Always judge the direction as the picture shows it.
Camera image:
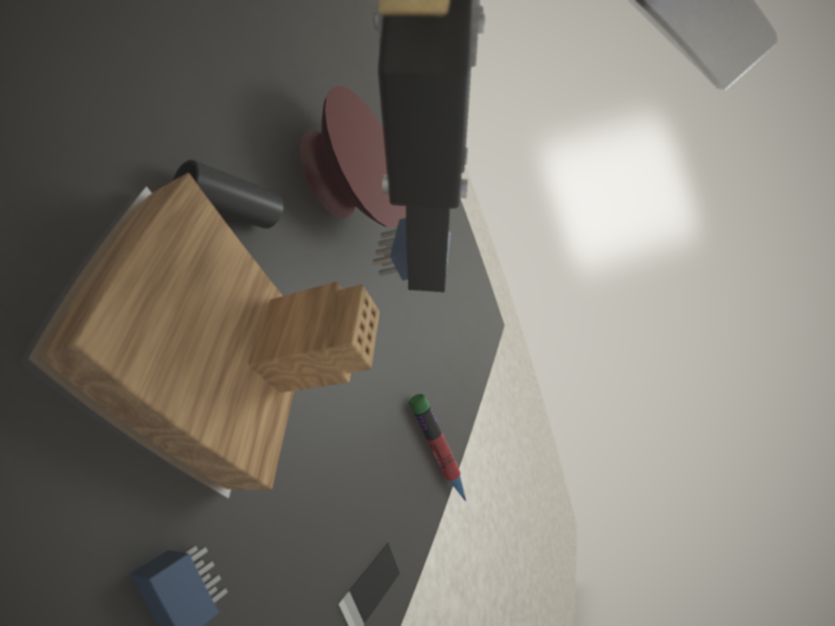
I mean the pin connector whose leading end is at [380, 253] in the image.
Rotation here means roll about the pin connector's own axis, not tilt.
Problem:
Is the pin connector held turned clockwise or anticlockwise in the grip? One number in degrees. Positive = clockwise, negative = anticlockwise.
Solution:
4
